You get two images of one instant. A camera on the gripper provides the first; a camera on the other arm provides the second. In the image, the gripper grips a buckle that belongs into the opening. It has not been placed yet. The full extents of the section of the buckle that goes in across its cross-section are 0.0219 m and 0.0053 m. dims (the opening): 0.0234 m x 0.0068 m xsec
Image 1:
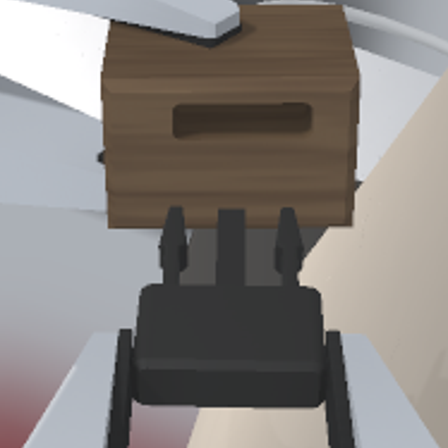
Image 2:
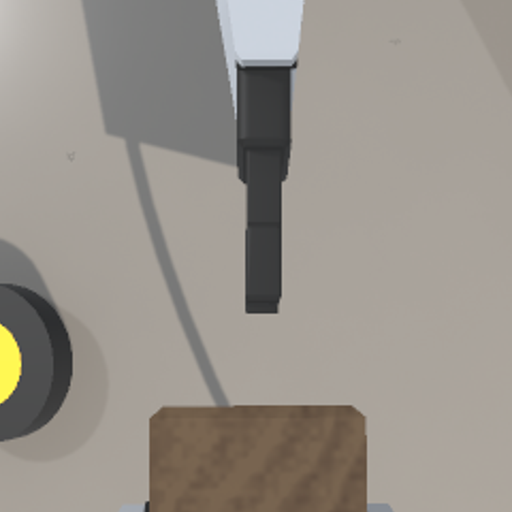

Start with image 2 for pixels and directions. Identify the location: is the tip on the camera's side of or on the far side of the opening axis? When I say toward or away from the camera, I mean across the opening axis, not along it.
Camera's side
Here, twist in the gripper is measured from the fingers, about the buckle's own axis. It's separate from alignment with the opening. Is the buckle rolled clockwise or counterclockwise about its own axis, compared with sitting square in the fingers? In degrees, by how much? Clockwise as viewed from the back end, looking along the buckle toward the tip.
0.0°
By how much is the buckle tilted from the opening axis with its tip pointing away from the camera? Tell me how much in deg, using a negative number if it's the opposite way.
1.2
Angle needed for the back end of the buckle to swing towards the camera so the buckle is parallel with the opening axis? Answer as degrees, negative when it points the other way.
-1.2
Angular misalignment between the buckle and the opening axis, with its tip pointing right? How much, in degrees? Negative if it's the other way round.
-1.1
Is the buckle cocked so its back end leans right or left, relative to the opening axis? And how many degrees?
Right, 1.1°
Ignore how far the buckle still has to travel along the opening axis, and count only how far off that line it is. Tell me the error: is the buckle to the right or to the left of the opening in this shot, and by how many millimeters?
To the right, 9 millimeters
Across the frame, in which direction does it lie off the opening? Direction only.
right
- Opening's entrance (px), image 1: (242, 121)
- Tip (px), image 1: (231, 221)
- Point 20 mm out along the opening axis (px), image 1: (245, 181)
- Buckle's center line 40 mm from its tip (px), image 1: (228, 383)
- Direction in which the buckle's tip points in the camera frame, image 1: [0.09, -0.49, 0.87]
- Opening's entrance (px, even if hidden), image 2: (206, 416)
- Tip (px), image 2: (262, 304)
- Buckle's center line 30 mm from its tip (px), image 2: (263, 120)
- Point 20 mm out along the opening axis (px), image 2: (206, 290)
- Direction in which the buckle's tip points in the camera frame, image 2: [-0.02, 1.00, -0.10]
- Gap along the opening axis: 17 mm
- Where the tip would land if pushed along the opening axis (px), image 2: (263, 415)
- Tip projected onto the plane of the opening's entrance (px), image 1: (229, 167)
